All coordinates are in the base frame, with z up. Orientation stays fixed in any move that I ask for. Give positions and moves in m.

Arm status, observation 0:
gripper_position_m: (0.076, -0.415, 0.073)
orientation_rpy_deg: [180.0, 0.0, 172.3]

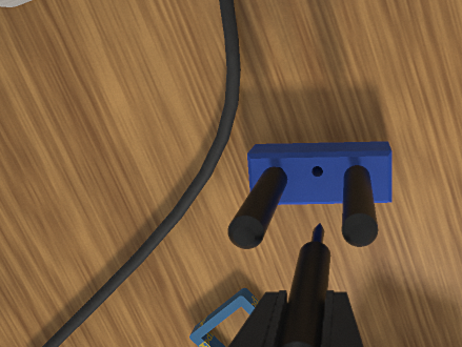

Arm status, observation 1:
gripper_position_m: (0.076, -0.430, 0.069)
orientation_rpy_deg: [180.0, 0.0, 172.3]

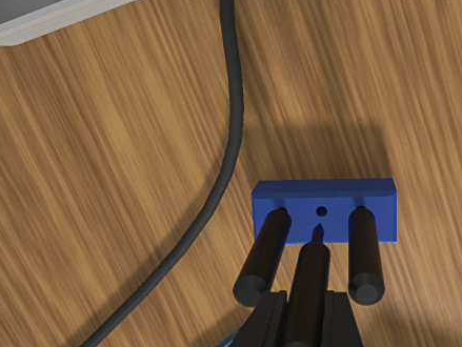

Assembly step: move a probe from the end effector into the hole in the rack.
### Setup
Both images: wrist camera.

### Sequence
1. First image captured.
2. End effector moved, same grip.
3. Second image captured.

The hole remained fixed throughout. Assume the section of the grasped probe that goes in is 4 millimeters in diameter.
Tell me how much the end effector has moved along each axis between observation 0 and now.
(0.000, -0.015, -0.004)
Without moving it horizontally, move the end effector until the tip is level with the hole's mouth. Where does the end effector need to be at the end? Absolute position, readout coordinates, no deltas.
(0.076, -0.430, 0.059)
